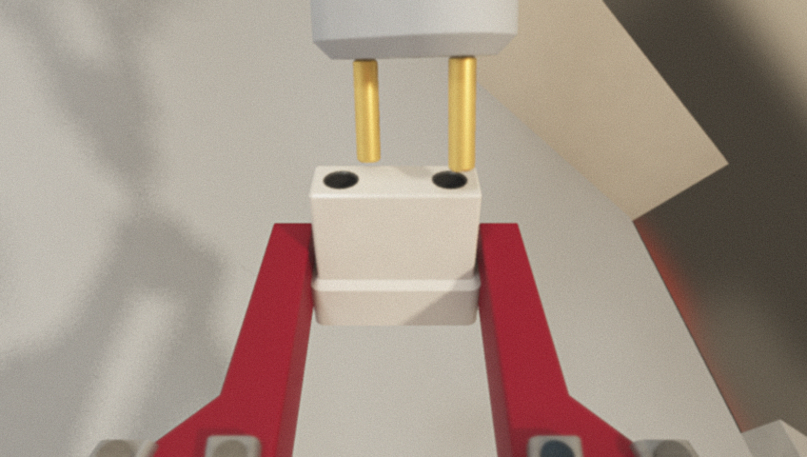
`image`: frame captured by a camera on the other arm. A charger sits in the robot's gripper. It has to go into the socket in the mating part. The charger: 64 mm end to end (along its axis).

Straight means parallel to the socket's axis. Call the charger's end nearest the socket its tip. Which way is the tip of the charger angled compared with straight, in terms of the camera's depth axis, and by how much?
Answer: Toward the camera, 20°
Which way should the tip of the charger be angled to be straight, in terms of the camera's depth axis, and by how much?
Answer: Away from the camera, 20°
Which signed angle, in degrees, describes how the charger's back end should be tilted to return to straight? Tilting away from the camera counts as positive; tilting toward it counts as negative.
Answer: -20°
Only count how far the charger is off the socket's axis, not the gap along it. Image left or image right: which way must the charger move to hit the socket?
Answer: Image left
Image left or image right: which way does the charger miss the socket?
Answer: Image right
